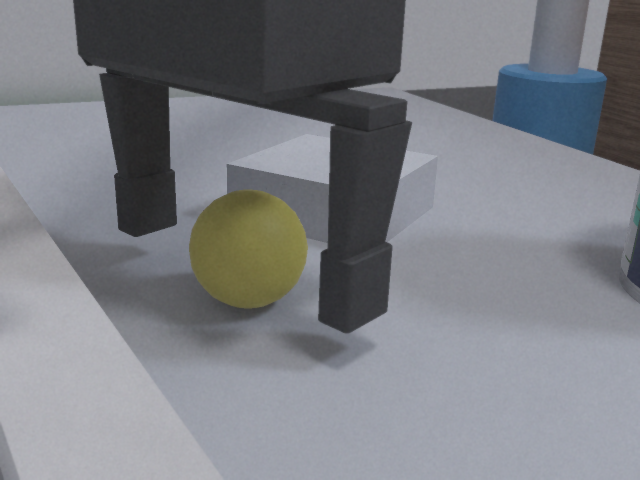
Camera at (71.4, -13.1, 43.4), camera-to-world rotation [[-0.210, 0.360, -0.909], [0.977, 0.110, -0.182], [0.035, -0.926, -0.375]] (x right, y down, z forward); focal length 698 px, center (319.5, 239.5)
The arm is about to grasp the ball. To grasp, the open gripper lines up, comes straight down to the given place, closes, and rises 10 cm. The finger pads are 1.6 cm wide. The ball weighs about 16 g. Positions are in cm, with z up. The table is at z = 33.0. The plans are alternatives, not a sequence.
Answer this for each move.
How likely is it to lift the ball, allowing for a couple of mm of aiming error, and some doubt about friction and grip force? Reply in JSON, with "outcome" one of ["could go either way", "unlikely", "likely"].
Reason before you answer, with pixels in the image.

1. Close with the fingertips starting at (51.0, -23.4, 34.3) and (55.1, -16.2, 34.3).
Open fingertips: (142, 238) and (326, 321)
Their height above the table: 1.3 cm
Way in: clear.
The fingers overlap it by 2.3 cm from their tips.
Width at the pads: 3.5 cm
Once gripped, the pads press on it about 10° from head-on.
Weight: about 16 g
Center of mass: (248, 248), 1.1 cm horizontally from the middle of where it's gripped
The pads can hold that.
Answer: {"outcome": "likely"}

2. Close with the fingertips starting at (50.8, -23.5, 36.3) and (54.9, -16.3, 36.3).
Open fingertips: (138, 179) and (326, 249)
Their height above the table: 3.3 cm
Way in: clear.
The fingers overlap it by 0.3 cm from their tips.
They meet a corner or a slope.
That's too steep for friction to hold.
Answer: {"outcome": "unlikely"}

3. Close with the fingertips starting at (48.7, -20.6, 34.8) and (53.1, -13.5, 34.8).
Open fingertips: (243, 211) and (430, 286)
Their height above the table: 1.8 cm
Way in: clear.
The fingers overlap it by 1.3 cm from their tips.
They only catch its edge, so the first finger pushes it aside.
Answer: {"outcome": "unlikely"}

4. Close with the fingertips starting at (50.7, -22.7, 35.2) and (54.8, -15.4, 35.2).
Open fingertips: (165, 213) and (357, 291)
Their height above the table: 2.2 cm
Way in: clear.
The fingers overlap it by 1.5 cm from their tips.
Width at the pads: 3.5 cm
Once gripped, the pads press on it about 10° from head-on.
Weight: about 16 g
Center of mass: (248, 248), 0.5 cm horizontally from the middle of where it's gripped
The pads can hold that.
Answer: {"outcome": "likely"}

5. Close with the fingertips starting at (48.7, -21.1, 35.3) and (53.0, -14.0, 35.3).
Open fingertips: (229, 196) and (416, 267)
Their height above the table: 2.3 cm
Way in: clear.
The fingers overlap it by 1.0 cm from their tips.
They only catch its edge, so the first finger pushes it aside.
Answer: {"outcome": "unlikely"}

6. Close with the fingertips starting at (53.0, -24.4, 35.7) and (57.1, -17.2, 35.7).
Open fingertips: (80, 216) and (268, 304)
Their height above the table: 2.7 cm
Way in: clear.
Between the pads: nothing. They close 1.0 cm to the side of it.
Answer: {"outcome": "unlikely"}
